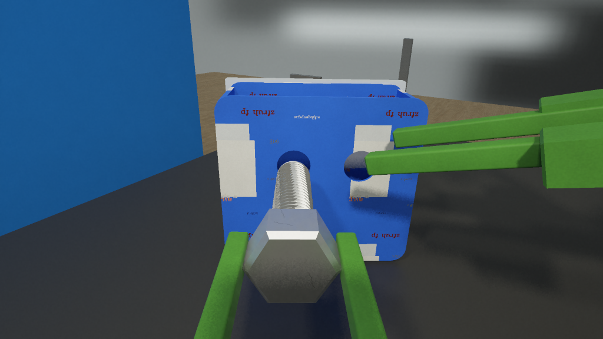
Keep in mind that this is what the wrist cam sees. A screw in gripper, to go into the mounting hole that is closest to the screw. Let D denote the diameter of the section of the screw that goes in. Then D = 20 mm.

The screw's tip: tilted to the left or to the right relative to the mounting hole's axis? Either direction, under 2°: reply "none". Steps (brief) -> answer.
Tip at x=293, y=175
50 mm back along its center line: x=292, y=217
If it were straight, that would be at x=294, y=219
The difference has a component of 2.0 px to the left
At about 2.17 px/mm, that's 2.0 / 2.17 = 0.9 mm
Its rear end leans asin(0.9 / 50) = 1° that way, so its tip points to the right
Final answer: none
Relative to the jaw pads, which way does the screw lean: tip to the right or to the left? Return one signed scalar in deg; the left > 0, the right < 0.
0
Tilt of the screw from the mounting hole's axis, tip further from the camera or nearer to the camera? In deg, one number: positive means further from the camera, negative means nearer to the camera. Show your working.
If it were straight, the screw would be seen about 24° from end-on
It's seen about 22° from end-on
Its rear end leans 24 - 22 = 2° nearer to the camera, so its tip points further from the camera
Final answer: 2
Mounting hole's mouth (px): x=293, y=166
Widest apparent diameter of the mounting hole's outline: 34 px
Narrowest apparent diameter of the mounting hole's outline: 31 px
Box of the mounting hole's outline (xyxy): [277, 150, 310, 181]
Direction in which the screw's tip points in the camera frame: [-0.02, -0.36, 0.93]
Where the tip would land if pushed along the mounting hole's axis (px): x=292, y=166
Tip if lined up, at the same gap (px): x=294, y=175
